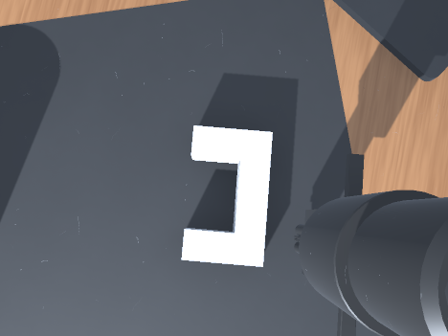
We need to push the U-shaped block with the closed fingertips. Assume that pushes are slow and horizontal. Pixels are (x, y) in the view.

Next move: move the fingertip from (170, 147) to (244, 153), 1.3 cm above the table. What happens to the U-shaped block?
It slides, and turns clockwise by about 35° (seen from above).
